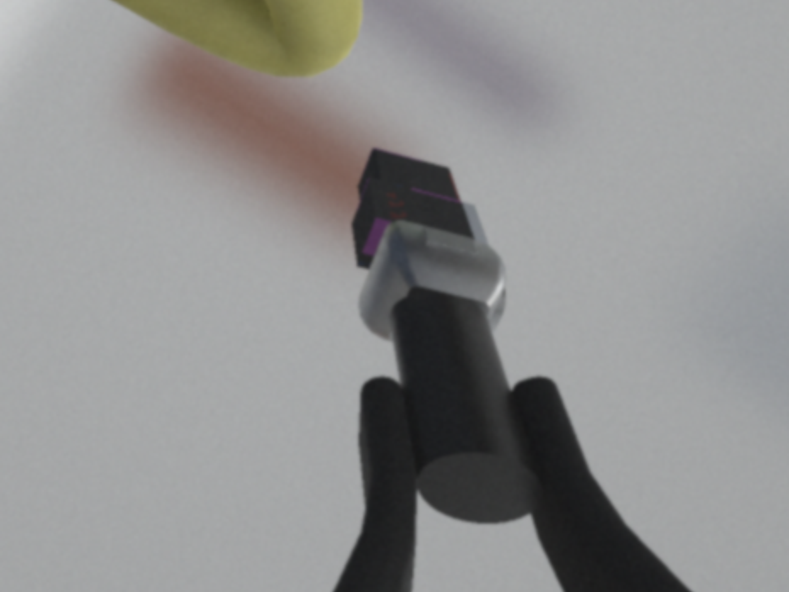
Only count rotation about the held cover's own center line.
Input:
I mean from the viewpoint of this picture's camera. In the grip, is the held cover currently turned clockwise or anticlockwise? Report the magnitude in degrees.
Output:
clockwise, 17°

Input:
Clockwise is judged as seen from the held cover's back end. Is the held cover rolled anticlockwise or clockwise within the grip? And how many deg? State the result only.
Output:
clockwise, 17°

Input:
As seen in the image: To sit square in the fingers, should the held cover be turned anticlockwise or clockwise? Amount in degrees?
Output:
anticlockwise, 17°

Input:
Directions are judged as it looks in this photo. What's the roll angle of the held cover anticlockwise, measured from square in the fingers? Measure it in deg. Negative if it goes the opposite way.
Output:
-17
